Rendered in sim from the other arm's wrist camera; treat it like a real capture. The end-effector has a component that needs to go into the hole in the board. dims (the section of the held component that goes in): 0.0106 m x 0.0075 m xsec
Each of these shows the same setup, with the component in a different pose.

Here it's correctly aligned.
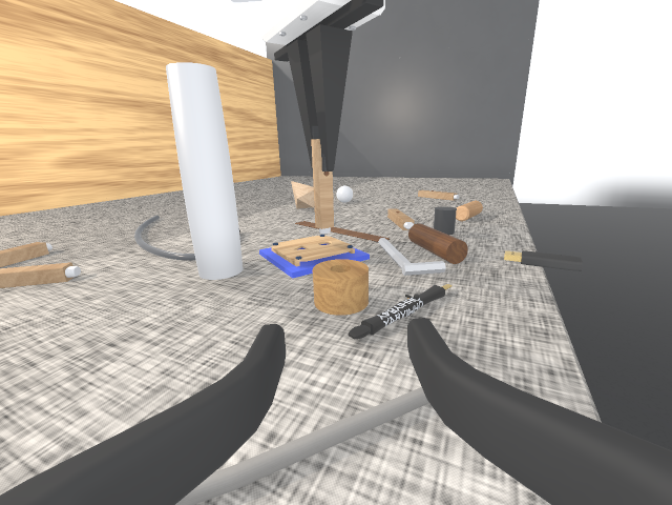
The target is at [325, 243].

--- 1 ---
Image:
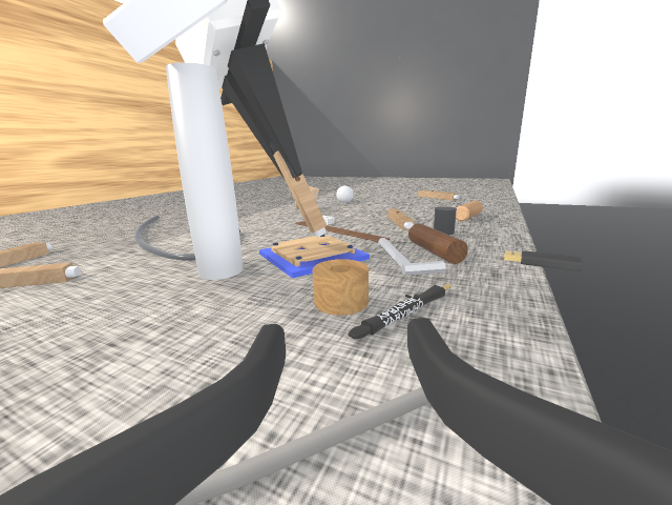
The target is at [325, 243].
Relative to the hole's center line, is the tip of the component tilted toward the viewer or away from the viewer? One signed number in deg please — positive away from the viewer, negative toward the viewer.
-6.7
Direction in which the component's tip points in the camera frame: [0.42, 0.89, 0.19]
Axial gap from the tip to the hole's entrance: 8.4 mm

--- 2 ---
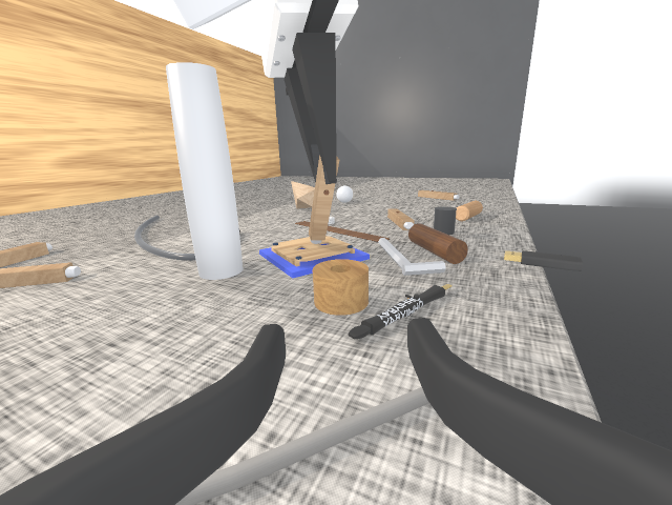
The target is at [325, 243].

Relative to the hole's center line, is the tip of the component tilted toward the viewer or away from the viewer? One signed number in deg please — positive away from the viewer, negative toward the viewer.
18.0
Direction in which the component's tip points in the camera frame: [-0.17, 0.81, 0.57]
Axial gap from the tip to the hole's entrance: 1.4 mm

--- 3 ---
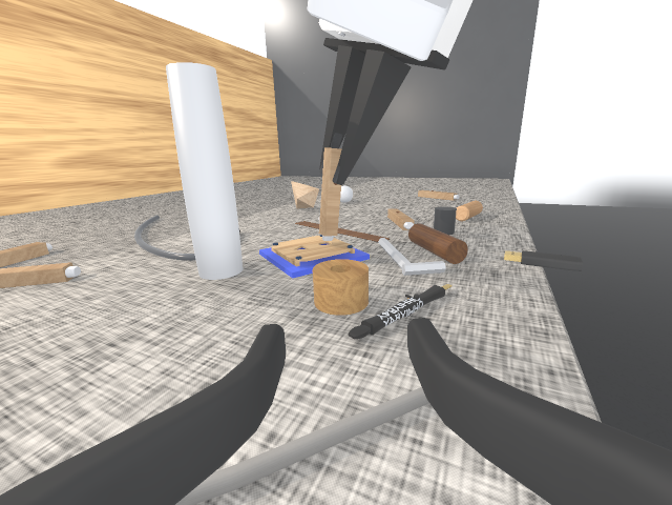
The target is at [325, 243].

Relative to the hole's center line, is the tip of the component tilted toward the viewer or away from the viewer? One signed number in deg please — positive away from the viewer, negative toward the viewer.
-0.6
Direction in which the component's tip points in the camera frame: [-0.08, 0.95, 0.29]
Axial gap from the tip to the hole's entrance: 2.8 mm
